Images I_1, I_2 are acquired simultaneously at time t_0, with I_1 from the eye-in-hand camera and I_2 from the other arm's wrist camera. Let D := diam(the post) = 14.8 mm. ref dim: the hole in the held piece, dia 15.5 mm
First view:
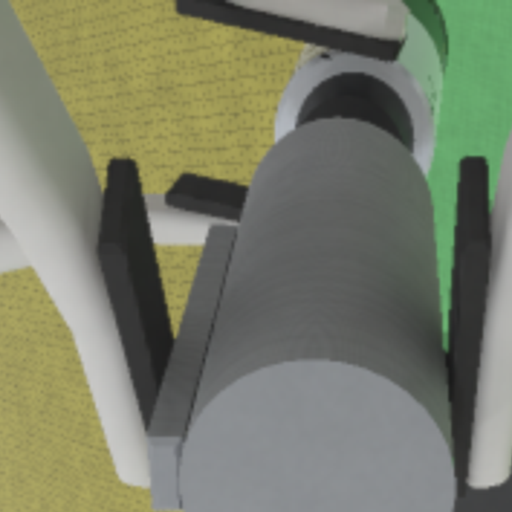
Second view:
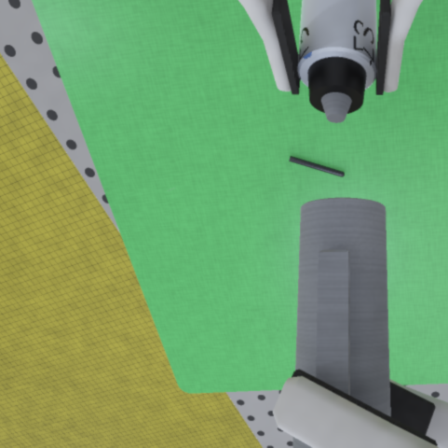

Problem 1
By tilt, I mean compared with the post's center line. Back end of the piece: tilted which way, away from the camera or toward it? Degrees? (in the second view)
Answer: Away from the camera, 4°

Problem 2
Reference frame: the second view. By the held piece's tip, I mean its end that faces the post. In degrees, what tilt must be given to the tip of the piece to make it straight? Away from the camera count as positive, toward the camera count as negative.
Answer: +4°

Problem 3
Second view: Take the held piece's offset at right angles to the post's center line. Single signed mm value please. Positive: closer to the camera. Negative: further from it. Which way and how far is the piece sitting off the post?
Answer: -1

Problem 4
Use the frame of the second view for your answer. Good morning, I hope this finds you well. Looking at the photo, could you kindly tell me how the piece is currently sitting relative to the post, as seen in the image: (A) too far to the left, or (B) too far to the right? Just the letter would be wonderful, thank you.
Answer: B

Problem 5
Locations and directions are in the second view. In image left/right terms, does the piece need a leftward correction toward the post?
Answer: Yes
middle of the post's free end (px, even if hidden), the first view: (345, 171)
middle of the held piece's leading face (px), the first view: (339, 220)
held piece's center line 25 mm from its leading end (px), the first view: (331, 321)
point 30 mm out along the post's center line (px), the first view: (317, 270)
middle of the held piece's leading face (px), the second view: (343, 207)
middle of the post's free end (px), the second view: (335, 118)
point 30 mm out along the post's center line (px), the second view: (332, 241)
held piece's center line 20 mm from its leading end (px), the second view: (343, 299)
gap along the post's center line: 22 mm
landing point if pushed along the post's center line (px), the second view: (345, 120)
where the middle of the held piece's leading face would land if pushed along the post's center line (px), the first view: (358, 152)
